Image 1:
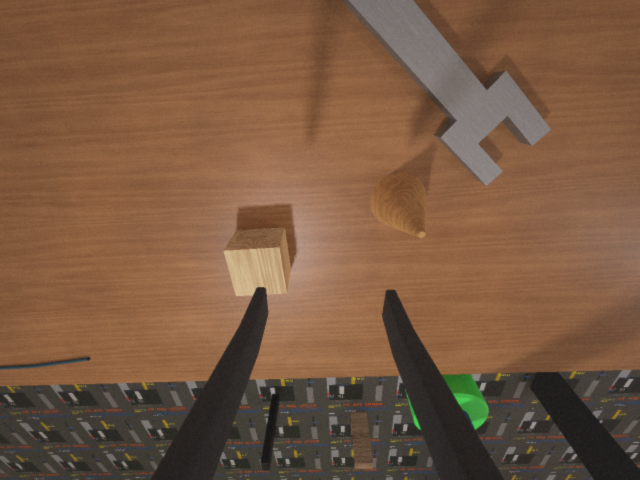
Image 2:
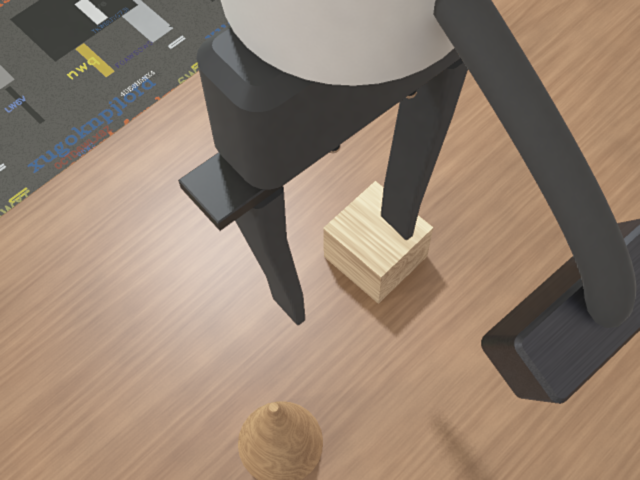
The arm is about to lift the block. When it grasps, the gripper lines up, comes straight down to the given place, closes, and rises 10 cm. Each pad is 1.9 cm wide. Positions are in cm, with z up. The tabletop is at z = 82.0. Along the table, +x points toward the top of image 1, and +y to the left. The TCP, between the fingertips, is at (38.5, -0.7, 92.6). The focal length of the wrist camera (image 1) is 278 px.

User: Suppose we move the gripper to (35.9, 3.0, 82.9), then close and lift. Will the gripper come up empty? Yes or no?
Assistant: Yes

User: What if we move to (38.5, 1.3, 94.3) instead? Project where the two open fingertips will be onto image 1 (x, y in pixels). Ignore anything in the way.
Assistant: (217, 324) and (346, 327)

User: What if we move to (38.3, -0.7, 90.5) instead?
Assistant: (273, 280) and (376, 282)
